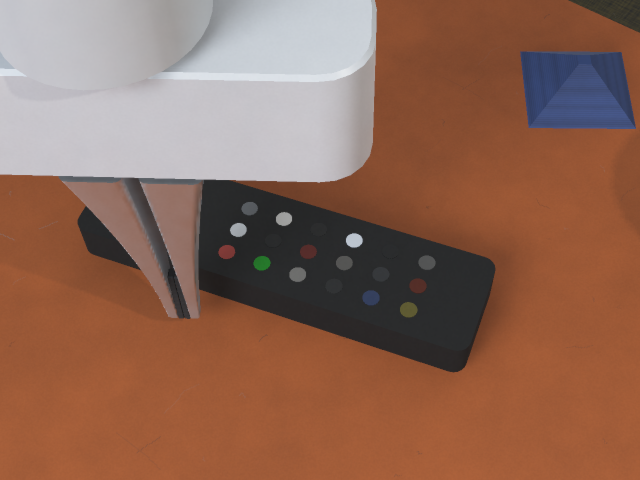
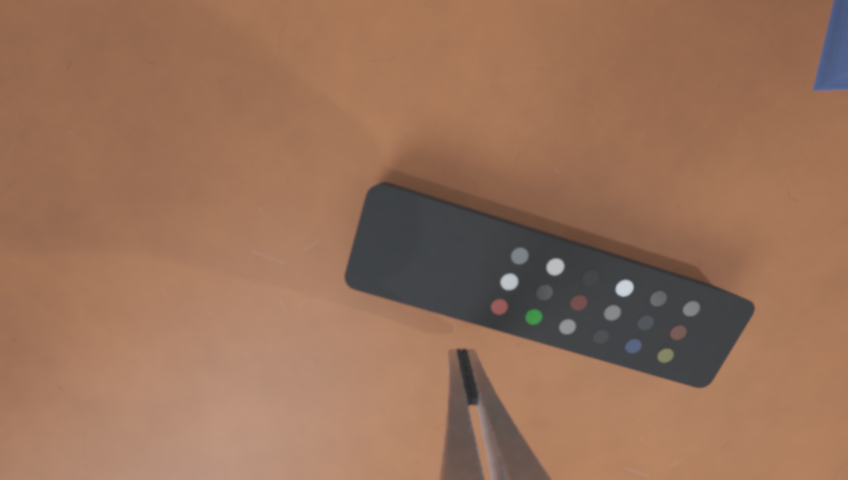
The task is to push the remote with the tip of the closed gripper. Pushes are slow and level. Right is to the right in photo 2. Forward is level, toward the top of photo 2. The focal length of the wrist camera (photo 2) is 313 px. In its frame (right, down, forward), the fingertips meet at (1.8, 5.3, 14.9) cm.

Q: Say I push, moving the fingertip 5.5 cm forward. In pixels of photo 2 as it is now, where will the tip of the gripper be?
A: (464, 238)

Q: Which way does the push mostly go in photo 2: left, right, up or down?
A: up

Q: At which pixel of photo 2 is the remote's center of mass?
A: (544, 286)

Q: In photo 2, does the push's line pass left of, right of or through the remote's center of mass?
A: Left of it

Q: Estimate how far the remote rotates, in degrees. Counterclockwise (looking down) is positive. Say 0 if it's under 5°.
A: -23

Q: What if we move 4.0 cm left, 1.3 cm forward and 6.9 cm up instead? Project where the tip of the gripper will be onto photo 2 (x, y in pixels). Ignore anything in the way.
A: (335, 467)

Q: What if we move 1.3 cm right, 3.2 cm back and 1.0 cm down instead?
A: (481, 394)
